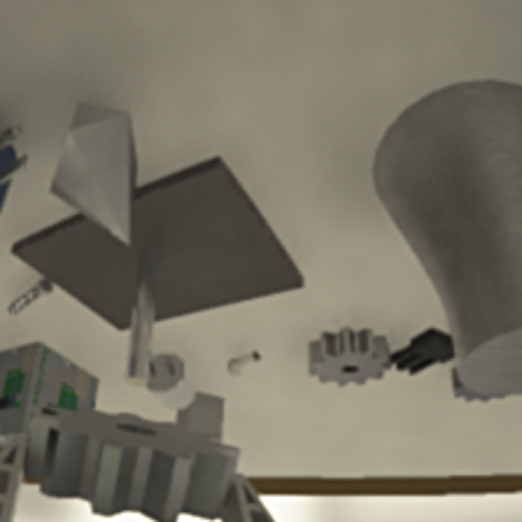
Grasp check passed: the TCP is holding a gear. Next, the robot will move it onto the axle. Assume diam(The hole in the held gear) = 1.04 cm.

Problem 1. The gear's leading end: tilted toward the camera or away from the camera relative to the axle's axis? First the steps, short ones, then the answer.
If it were straight, the gear would be seen about 72° from end-on
It's seen about 100° from end-on
Its tail end leans 100 - 72 = 28° away from the camera, so its leading end points toward the camera
So: toward

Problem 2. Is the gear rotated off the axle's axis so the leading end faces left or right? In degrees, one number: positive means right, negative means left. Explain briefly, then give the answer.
Leading end at [137, 429]
10 mm back along its center line: [129, 470]
If it were straight, that would be at [132, 470]
The difference has a component of 2.9 px left
At about 4.27 px/mm, that's 2.9 / 4.27 = 0.7 mm
Its tail end leans asin(0.7 / 10) = 4° that way, so its leading end points right
So: 4
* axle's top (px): [135, 381]
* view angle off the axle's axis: 67°
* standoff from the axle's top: 41.2 mm
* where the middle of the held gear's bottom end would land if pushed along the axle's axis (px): [153, 282]
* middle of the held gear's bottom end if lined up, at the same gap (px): [122, 486]
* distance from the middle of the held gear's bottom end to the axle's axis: 69.8 mm
